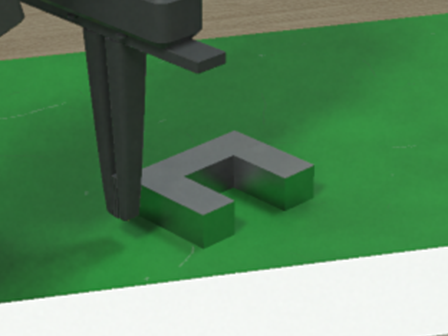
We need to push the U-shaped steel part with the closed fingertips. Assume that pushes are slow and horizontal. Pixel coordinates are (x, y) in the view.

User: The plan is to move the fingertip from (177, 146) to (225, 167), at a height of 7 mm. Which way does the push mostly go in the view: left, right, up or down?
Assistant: right

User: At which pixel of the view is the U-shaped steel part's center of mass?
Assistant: (214, 184)

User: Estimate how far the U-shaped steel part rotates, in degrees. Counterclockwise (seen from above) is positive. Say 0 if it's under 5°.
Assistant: -18
